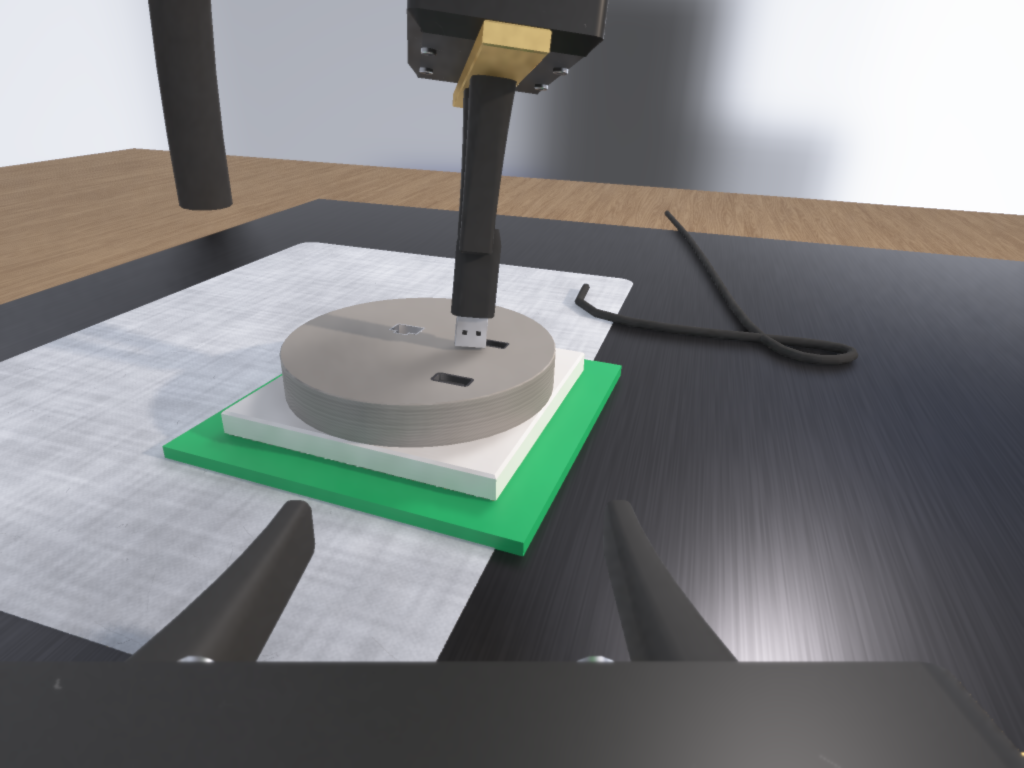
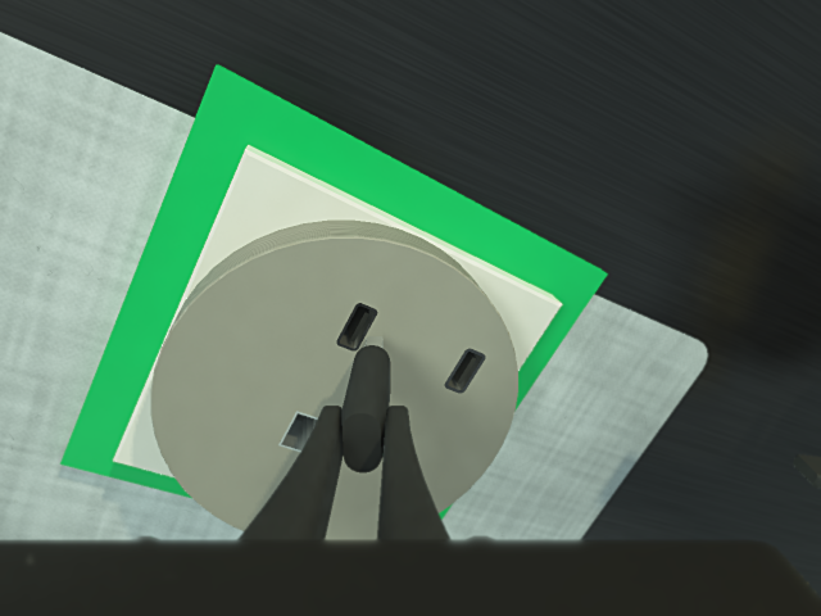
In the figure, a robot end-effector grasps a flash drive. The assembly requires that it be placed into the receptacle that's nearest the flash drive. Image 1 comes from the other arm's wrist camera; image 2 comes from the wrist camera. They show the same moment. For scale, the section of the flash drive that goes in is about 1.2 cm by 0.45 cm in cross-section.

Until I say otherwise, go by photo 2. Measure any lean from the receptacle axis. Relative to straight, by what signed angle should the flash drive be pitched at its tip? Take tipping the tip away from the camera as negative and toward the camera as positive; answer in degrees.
+8°

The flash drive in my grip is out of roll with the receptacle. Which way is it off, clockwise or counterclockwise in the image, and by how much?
Counterclockwise, by 28°.

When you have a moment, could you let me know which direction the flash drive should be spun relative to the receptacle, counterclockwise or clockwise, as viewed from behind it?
Clockwise

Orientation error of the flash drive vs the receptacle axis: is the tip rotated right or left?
Right

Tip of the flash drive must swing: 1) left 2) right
1

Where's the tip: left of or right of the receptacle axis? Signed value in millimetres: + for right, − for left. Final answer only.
3.2

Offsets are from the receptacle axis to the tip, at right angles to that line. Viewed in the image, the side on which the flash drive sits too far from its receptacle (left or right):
Right

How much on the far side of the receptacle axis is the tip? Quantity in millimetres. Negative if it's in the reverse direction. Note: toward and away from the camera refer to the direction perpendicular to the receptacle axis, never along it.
9.6

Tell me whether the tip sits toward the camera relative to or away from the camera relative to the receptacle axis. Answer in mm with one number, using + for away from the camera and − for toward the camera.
9.6
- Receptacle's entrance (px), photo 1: [490, 343]
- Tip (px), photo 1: [469, 346]
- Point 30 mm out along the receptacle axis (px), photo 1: [492, 270]
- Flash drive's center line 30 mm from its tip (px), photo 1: [476, 268]
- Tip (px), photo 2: [375, 356]
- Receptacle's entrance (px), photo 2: [356, 327]
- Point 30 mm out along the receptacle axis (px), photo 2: [369, 384]
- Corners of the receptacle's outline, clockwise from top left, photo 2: [358, 305], [375, 311], [355, 349], [338, 342]
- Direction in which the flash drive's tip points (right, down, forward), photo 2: [0.00, -0.31, 0.95]
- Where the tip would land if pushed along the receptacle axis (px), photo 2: [374, 354]
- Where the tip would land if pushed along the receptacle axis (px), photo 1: [469, 348]

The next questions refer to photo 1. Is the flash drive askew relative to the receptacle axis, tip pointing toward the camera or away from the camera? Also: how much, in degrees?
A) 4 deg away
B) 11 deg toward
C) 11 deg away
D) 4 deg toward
B

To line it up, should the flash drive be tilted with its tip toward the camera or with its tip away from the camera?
Tilt it 11° with its tip away from the camera.
